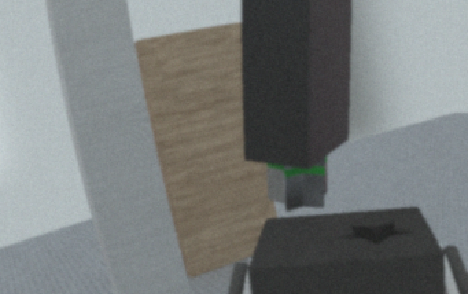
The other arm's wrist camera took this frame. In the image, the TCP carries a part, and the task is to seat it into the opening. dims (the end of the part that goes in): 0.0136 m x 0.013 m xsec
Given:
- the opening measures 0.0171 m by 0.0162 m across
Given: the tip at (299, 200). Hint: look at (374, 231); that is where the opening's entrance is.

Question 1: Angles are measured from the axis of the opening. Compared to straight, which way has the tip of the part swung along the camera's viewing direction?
Away from the camera

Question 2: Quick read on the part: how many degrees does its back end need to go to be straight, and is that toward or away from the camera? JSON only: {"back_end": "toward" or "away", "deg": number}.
{"back_end": "away", "deg": 8}

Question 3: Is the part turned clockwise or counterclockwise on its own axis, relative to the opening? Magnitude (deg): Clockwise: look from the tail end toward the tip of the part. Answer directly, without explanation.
clockwise, 22°

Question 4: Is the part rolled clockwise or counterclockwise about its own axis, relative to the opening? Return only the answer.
clockwise

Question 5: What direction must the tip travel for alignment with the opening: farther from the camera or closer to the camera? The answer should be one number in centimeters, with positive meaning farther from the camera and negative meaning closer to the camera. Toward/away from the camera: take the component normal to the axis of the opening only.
0.6

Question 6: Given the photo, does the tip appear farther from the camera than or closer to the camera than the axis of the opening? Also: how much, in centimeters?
closer, 0.6 cm

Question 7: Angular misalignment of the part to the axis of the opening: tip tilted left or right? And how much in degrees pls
left, 5°

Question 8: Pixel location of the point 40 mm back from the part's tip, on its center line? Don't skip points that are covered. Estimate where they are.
(299, 17)

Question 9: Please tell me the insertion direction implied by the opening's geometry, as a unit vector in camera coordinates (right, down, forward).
[0.07, 0.97, 0.24]

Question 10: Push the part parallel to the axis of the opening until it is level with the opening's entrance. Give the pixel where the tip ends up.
(304, 246)
